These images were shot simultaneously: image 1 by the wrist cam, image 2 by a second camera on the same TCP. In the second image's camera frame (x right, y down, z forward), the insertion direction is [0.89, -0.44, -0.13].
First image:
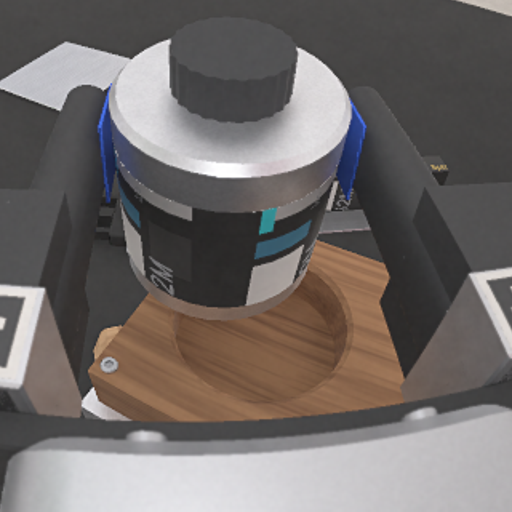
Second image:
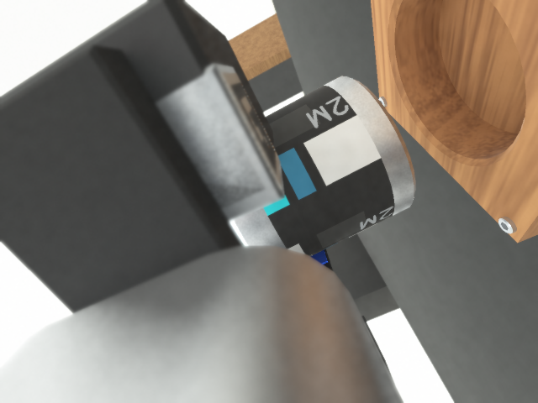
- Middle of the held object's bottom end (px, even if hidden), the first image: (219, 243)
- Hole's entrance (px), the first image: (262, 318)
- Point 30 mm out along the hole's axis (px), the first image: (273, 269)
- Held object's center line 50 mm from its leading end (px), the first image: (227, 134)
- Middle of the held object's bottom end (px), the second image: (371, 143)
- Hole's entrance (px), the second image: (439, 80)
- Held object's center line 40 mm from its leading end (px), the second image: (292, 184)
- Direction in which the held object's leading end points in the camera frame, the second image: [0.89, -0.46, -0.07]
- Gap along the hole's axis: 0.0251 m
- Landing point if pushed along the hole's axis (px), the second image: (425, 116)
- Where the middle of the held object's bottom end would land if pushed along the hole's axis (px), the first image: (215, 285)
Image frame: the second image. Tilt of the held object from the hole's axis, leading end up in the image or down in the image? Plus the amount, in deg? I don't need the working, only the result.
Up, 1 degree
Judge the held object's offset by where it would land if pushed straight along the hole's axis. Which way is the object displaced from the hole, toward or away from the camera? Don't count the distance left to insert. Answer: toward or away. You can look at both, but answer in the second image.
away
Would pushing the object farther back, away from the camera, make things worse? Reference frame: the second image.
Yes
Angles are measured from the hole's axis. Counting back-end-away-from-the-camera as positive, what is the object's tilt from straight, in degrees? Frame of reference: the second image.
-3 degrees
